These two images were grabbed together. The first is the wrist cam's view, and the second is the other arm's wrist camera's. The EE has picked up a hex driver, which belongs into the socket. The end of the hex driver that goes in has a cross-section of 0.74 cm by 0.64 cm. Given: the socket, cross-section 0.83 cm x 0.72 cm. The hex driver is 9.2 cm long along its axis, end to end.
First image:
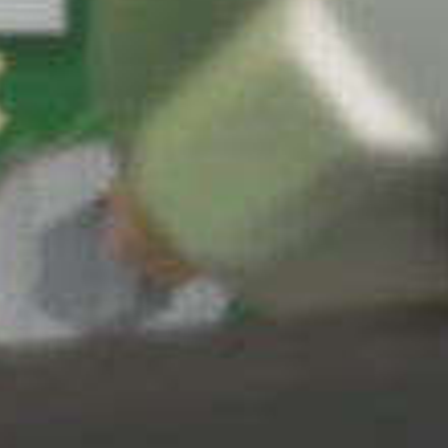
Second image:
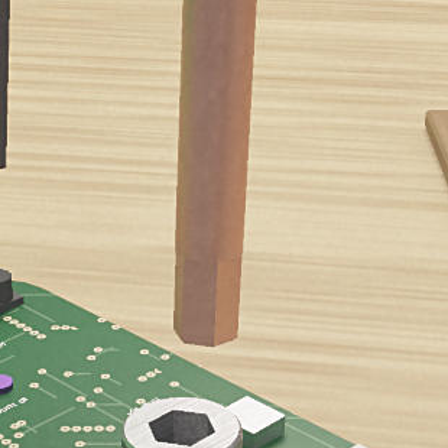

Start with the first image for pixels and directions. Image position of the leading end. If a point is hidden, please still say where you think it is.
(173, 219)

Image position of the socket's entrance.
(105, 270)

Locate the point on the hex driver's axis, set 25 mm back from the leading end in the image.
(262, 151)

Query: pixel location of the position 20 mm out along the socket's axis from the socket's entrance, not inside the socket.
(188, 280)

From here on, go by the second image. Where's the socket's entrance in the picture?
(181, 427)

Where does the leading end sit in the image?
(205, 336)

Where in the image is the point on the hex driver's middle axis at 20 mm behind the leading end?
(212, 158)

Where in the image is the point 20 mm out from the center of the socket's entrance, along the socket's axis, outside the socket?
(178, 270)

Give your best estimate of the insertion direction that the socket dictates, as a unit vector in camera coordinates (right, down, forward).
[0.02, 0.82, 0.58]

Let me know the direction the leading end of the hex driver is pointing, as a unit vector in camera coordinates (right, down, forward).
[-0.03, 0.89, 0.46]

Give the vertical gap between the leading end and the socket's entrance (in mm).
11.2

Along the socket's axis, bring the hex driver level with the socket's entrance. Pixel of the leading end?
(206, 421)

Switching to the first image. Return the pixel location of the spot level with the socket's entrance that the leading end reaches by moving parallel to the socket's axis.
(127, 217)

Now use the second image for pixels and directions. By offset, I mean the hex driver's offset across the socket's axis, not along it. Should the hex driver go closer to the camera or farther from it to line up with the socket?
Closer

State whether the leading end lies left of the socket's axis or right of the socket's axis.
Right

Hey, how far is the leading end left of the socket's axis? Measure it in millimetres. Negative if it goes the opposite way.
-2.8

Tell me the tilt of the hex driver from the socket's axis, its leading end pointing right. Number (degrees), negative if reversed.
-3

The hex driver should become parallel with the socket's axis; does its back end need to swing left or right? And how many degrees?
3° left

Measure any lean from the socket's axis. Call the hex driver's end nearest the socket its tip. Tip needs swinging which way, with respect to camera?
Away from the camera.

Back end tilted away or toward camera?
away

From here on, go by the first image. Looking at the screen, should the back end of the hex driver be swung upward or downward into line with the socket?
downward
